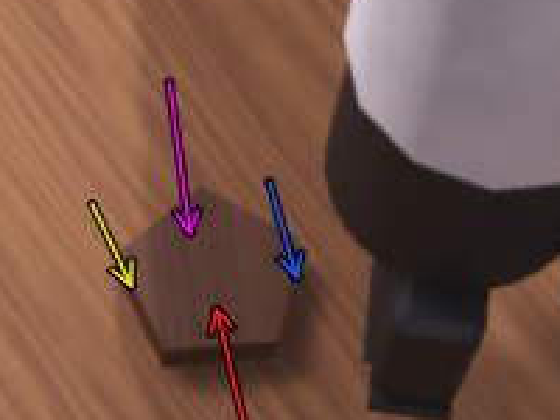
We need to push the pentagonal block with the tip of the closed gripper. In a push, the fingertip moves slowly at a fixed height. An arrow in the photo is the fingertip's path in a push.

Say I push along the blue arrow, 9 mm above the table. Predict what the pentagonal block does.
It slides, and turns clockwise by about 35° (seen from above).
